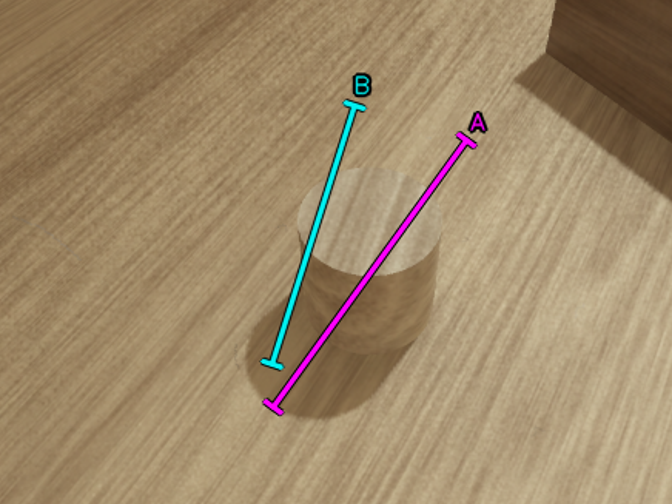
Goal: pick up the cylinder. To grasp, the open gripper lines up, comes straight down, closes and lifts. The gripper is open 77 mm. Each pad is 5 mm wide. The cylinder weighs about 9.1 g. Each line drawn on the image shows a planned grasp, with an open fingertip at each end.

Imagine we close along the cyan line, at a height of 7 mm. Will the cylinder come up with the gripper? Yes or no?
No
